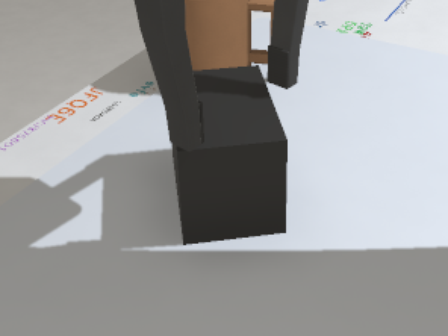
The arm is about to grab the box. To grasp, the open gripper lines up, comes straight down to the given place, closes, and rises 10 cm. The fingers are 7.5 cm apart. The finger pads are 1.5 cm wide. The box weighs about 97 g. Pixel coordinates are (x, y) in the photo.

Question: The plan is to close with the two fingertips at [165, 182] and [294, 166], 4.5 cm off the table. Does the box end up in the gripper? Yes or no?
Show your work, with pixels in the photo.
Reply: Way in: clear.
The fingers overlap it by 2.2 cm from their tips.
Width at the pads: 6.2 cm
Once gripped, the pads press on it head-on.
Weight: about 97 g
Center of mass: [223, 149], 4.4 cm horizontally from the middle of where it's gripped
The pads can hold that.
Answer: Yes
